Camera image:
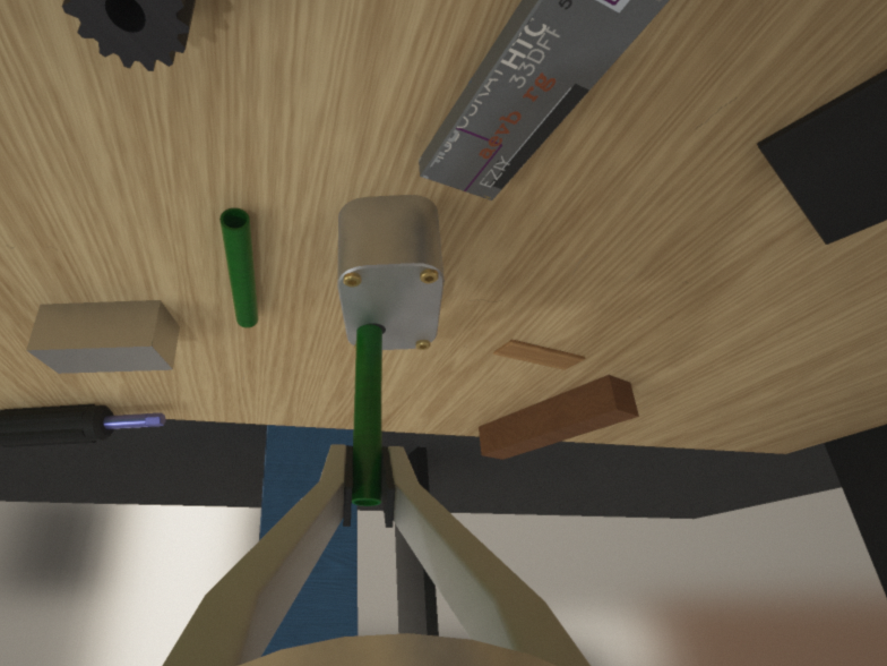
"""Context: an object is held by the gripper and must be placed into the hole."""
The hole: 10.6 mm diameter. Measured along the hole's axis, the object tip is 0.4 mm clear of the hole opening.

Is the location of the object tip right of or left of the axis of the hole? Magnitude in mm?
1.2 mm left
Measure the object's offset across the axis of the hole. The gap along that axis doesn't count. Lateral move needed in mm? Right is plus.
1.2 mm
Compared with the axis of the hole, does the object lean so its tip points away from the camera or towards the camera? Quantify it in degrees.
2 degrees away
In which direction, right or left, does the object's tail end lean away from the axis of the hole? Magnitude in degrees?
2 degrees left
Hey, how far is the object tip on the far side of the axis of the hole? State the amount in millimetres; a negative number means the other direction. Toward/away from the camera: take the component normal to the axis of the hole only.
+0.3
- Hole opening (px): [372, 330]
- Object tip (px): [369, 331]
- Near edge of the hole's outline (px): [372, 323]
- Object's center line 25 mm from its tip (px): [368, 389]
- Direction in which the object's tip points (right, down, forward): [0.02, -0.89, 0.46]
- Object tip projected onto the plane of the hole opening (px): [369, 330]
